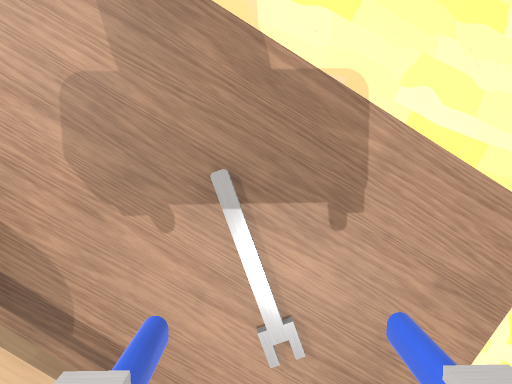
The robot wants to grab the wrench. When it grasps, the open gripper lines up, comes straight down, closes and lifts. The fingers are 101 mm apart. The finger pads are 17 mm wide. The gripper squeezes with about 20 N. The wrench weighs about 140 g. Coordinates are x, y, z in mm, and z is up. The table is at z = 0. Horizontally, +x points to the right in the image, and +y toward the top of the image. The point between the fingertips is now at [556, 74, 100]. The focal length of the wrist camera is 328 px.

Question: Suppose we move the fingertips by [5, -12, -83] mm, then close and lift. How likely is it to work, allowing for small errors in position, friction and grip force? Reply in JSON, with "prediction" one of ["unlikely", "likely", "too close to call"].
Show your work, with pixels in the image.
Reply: Open fingertips: [205, 288] and [346, 286]
Their height above the table: 17 mm
Way in: clear.
Between the pads: nothing. They close 10 mm short of it.
Answer: {"prediction": "unlikely"}
